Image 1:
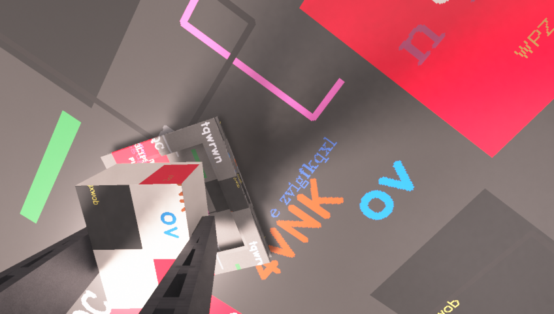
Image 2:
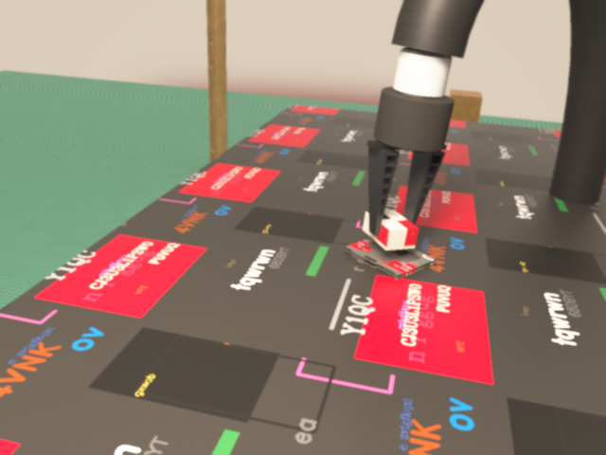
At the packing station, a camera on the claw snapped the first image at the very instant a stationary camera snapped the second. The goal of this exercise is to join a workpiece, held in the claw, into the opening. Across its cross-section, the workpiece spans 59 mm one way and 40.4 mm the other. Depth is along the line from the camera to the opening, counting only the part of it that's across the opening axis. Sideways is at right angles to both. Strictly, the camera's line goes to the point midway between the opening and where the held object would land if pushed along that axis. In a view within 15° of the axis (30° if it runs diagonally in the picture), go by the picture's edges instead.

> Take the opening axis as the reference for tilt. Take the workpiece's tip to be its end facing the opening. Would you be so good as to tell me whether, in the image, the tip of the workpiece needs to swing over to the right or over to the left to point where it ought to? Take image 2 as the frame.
It needs to swing 4° over to the right.

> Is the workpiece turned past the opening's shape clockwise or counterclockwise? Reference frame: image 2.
clockwise

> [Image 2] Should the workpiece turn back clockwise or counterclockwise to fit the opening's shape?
counterclockwise

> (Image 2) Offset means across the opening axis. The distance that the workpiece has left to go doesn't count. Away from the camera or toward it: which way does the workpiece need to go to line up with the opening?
toward

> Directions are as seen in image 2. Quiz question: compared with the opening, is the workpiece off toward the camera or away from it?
Away from it
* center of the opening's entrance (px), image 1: (187, 208)
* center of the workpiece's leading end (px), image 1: (169, 218)
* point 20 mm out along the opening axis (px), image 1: (170, 227)
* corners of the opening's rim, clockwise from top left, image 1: (127, 167), (201, 143), (244, 246), (175, 263)
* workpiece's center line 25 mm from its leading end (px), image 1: (143, 249)
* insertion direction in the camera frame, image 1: [0.09, -0.28, 0.96]
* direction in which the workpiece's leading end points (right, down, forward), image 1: [0.02, -0.30, 0.95]
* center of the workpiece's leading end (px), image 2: (387, 238)
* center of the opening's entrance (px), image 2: (388, 252)
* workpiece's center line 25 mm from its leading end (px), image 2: (391, 220)
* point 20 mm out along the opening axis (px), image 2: (390, 237)
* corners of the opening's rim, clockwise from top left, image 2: (357, 247), (382, 238), (421, 257), (396, 267)
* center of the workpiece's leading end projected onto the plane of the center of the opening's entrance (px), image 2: (386, 251)
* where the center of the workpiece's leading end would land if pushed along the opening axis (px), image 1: (183, 202)

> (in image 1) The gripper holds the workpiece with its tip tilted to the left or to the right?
The tip is tilted to the left.

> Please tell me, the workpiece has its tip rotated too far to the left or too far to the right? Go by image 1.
Too far to the left.
